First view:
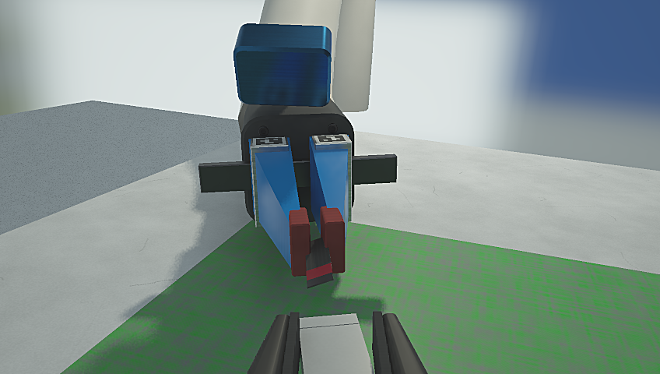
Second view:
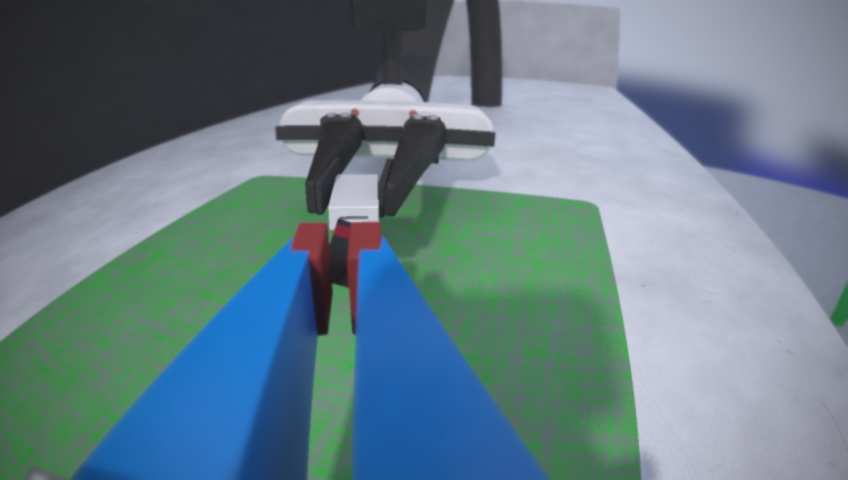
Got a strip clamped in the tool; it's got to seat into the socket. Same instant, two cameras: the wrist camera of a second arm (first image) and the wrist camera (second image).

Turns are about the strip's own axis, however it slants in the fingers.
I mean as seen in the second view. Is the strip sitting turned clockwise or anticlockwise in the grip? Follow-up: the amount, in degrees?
clockwise, 18°
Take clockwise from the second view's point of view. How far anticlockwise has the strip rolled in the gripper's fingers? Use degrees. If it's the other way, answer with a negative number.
-18
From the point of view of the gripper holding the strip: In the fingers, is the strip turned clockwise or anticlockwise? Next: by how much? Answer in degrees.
clockwise, 18°
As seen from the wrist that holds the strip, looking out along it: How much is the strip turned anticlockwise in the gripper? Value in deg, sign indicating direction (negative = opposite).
-18
